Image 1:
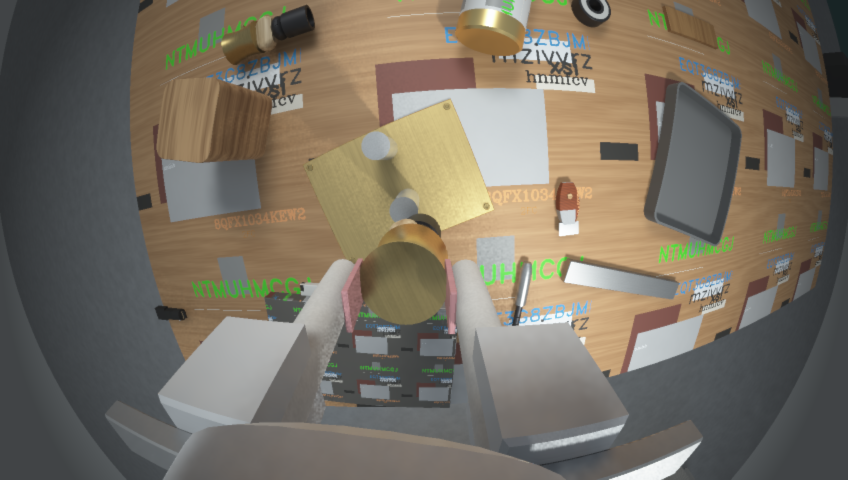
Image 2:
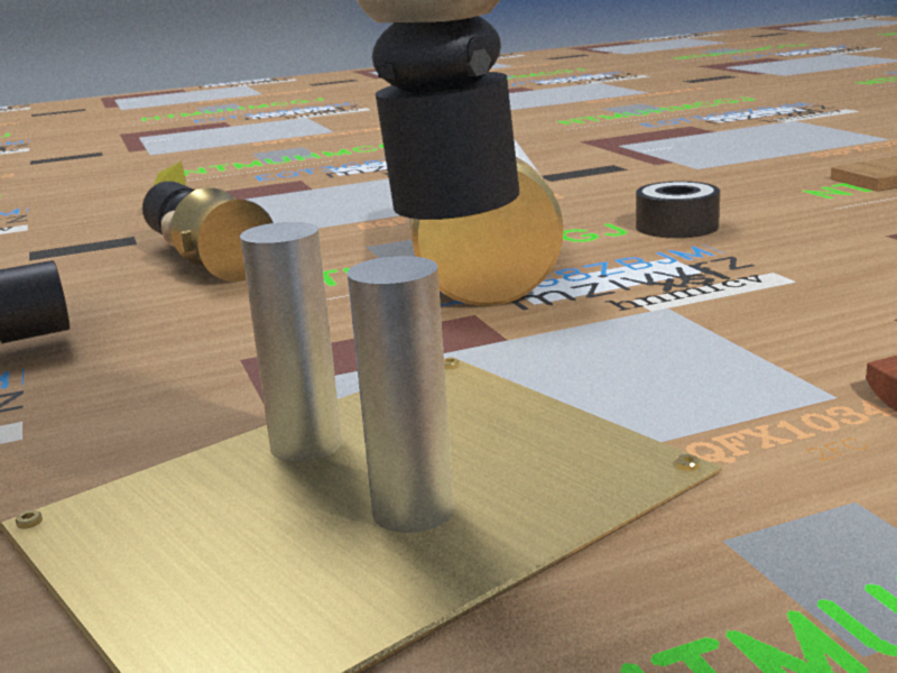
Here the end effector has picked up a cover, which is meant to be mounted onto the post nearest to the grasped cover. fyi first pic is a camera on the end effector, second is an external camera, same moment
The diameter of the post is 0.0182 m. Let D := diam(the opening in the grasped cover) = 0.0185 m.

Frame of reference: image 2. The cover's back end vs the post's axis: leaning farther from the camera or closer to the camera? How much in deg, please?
closer, 1°

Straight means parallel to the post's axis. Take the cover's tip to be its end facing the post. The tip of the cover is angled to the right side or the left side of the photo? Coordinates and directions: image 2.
It is angled to the right side.

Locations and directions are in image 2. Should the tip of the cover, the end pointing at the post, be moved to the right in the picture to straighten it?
No

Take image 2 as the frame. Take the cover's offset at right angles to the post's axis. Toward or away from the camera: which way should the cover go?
Away from the camera

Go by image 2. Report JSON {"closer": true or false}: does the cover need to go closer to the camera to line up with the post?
{"closer": false}

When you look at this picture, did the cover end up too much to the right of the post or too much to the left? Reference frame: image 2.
right

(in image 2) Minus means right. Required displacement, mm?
13.4 mm
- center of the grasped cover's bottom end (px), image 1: (420,233)
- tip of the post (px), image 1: (403,211)
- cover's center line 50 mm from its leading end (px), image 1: (411,260)
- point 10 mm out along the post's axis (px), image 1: (402,213)
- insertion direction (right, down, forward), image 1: [0.00, -0.26, 0.97]
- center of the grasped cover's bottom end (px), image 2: (456,201)
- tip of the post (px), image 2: (392,269)
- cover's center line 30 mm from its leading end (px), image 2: (434,37)
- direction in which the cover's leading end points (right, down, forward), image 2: [0.13, 0.92, 0.38]
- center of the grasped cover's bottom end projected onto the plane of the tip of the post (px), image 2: (461,276)
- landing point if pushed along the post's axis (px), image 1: (421,227)
